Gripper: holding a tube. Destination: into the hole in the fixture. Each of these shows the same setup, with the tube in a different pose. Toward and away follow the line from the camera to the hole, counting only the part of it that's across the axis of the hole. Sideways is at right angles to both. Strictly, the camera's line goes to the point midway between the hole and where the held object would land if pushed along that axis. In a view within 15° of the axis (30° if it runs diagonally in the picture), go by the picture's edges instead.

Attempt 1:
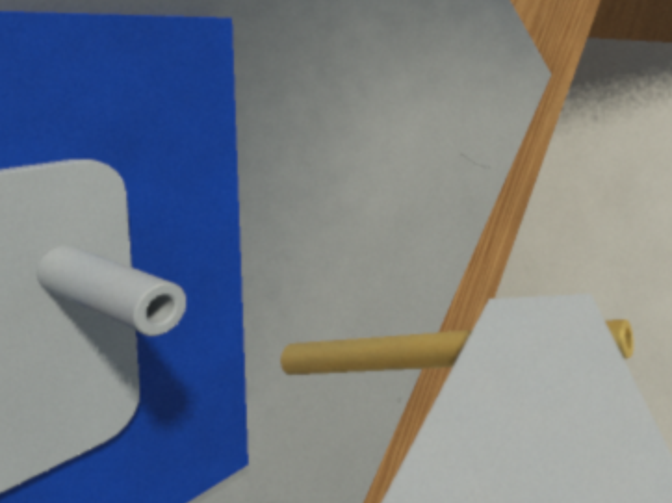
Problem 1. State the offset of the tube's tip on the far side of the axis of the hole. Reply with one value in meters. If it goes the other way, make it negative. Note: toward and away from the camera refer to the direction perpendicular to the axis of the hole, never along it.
0.0034
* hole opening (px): (161, 309)

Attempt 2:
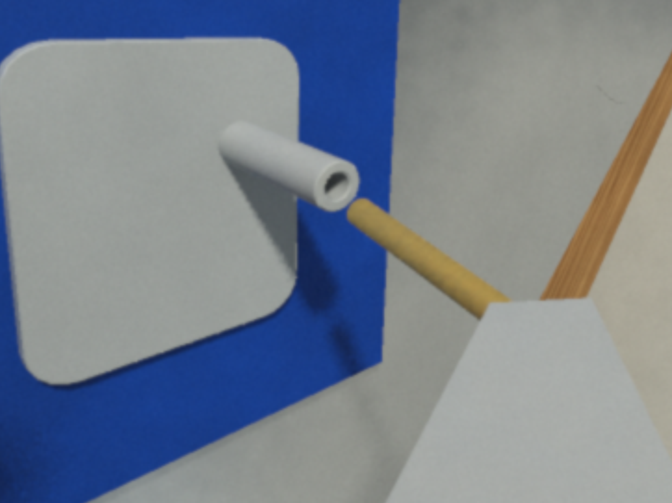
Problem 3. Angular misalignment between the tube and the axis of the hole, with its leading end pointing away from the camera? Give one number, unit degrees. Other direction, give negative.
1
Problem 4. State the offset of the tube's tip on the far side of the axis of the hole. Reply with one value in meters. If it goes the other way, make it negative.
0.0026
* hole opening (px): (338, 186)

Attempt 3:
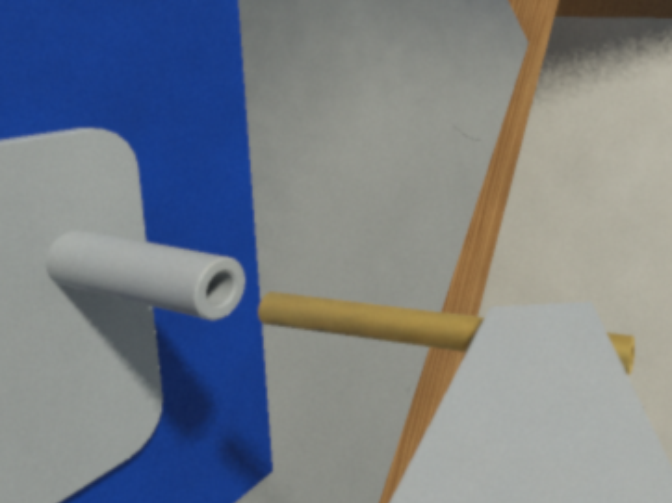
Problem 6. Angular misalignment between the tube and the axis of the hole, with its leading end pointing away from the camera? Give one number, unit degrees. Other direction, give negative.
-4
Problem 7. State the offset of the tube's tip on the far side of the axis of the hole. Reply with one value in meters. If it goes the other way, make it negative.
0.0051
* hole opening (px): (222, 288)
